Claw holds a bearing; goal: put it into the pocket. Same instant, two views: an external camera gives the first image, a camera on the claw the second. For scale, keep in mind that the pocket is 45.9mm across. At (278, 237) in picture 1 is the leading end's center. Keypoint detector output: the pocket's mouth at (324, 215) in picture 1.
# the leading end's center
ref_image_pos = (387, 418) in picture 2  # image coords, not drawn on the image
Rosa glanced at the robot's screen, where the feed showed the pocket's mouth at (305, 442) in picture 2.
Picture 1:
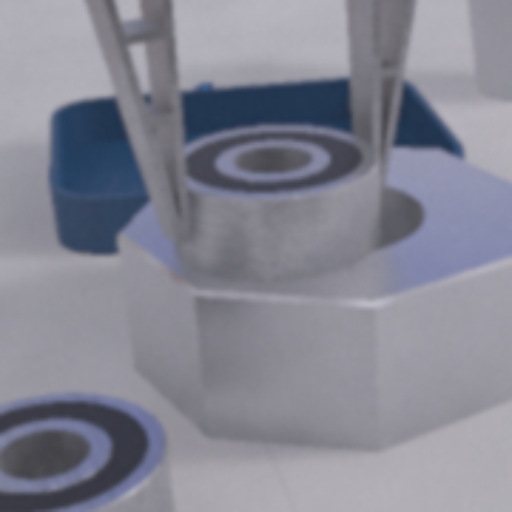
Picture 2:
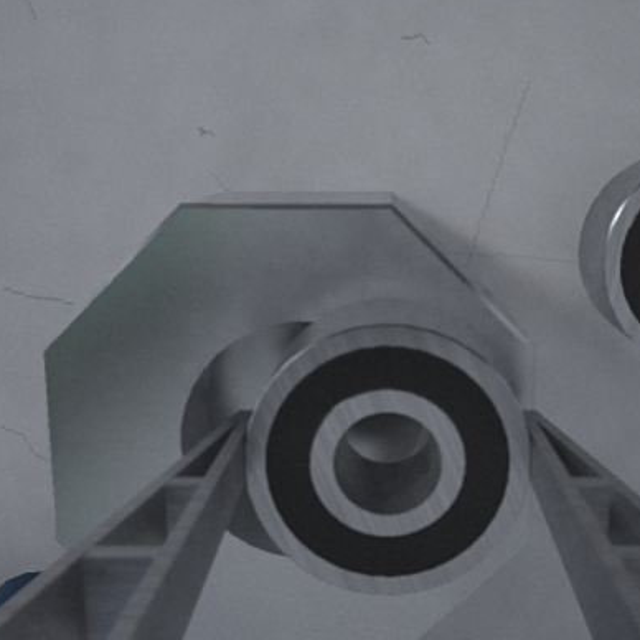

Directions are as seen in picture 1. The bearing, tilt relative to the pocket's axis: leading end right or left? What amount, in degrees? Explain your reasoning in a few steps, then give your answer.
Leading end at (278, 237)
10 mm back along its center line: (275, 195)
If it were straight, that would be at (275, 195)
The difference has a component of 0.0 px right
At about 4.67 px/mm, that's 0.0 / 4.67 = 0.0 mm
Its back end leans asin(0.0 / 10) = 0° that way
=> 0°

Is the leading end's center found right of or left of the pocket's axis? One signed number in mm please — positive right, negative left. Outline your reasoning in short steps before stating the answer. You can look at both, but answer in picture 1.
Leading end at (278, 237), pocket at (324, 215)
Gap along the axis ≈ 0.2 mm
Pushed straight in, it lands at (278, 238)
Its miss has a component of 48.0 px left
Scale that way ≈ 4.5 px/mm
Offset = 48.0 / 4.5 = 10.7 mm
=> -10.7

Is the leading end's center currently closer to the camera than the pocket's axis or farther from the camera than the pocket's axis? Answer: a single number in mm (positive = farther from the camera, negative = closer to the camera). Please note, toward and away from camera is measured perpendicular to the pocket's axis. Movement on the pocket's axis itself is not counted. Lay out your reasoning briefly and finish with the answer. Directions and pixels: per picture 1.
Picture 1: leading end at (278, 237), pocket at (324, 215)
Picture 2: leading end at (387, 418), pocket at (305, 442)
Let g be the gap along the axis, d the offset away from picture 1's camera, and s the offset to the right in picture 1
s ≈ -10.7 mm
In picture 1 it looks -4.4 mm out along the axis: 0.92 g + 0.38 d + 0.01 s = -4.4
In picture 2 it looks -7.7 mm out along the axis: 0.43 g + 0.88 d - 0.22 s = -7.7
Solving: g = 0.1 mm, d = -11.5 mm
=> -11.5

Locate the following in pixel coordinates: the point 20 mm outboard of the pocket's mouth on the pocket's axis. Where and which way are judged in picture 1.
(321, 131)

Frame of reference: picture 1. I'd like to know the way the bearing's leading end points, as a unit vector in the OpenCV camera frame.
[0.01, 0.89, 0.46]

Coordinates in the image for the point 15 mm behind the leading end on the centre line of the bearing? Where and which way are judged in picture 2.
(387, 455)

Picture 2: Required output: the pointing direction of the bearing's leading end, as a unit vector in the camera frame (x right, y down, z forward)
[0.00, -0.14, 0.99]

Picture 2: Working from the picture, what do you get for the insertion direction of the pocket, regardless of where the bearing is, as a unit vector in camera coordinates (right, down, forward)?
[0.00, -0.14, 0.99]

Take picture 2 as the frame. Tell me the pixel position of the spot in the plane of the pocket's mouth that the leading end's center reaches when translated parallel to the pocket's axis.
(387, 418)
